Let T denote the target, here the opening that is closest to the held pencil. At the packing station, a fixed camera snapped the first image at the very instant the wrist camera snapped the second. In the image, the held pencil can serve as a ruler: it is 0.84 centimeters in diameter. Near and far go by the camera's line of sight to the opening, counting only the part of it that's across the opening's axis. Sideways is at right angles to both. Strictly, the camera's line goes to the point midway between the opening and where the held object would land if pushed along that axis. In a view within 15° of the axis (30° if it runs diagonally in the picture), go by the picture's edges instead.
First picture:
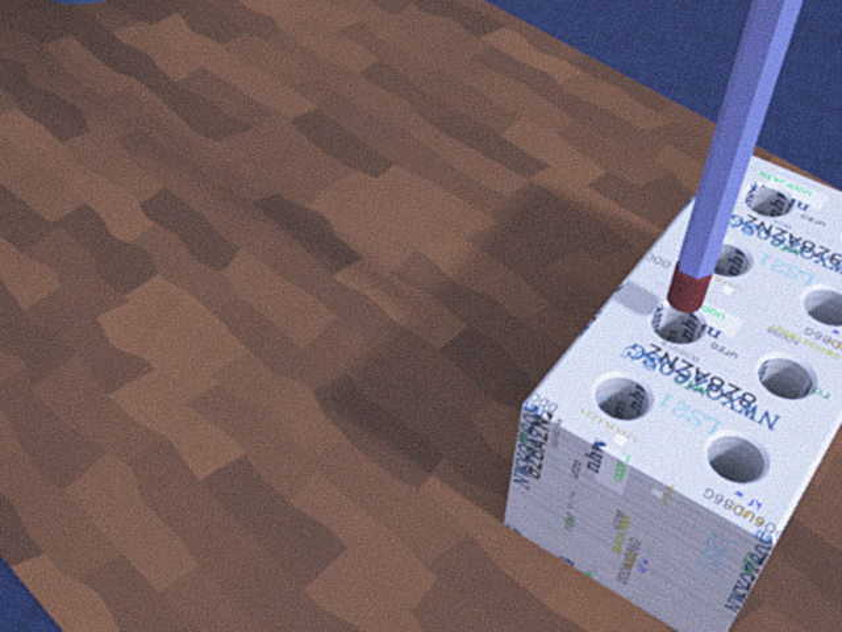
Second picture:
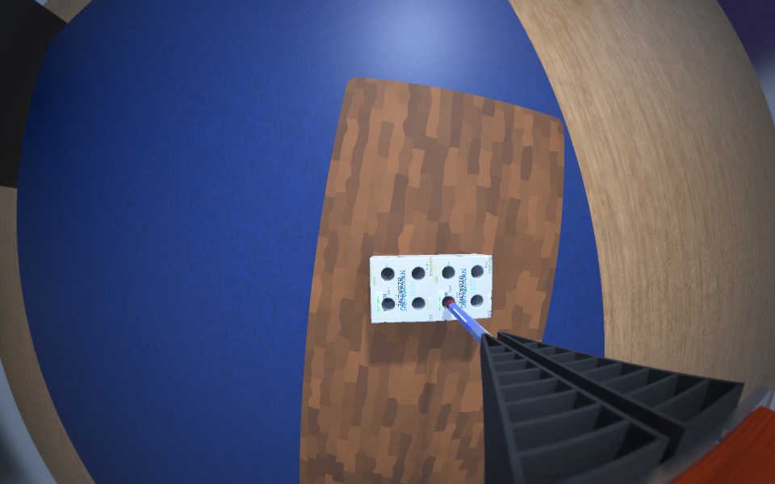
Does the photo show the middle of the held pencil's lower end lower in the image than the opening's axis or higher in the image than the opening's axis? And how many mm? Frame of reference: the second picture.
0 mm
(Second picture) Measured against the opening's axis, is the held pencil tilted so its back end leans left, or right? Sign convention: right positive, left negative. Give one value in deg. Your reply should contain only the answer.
0
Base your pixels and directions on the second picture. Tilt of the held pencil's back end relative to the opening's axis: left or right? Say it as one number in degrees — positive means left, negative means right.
0
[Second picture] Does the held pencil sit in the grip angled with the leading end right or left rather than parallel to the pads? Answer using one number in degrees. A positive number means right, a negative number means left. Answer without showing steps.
0
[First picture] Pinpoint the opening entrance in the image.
(677, 322)
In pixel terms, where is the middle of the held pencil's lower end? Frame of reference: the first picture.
(683, 302)
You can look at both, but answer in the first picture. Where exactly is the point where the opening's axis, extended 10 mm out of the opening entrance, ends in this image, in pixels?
(686, 292)
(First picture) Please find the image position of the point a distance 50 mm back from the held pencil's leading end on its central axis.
(738, 126)
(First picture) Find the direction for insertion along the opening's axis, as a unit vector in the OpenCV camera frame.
[-0.02, 0.67, 0.74]
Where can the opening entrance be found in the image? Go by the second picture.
(448, 303)
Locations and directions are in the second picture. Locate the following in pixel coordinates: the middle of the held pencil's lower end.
(450, 304)
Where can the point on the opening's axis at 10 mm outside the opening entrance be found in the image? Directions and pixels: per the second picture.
(450, 305)
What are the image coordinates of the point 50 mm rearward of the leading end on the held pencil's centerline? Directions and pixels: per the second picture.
(464, 318)
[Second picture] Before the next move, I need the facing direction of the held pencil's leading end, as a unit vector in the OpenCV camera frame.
[0.00, 0.01, 1.00]
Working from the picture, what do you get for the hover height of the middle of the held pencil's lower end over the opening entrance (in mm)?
7 mm
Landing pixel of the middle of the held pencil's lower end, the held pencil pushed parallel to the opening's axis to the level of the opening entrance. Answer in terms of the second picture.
(448, 302)
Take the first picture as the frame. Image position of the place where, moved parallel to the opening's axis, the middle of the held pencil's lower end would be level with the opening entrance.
(677, 322)
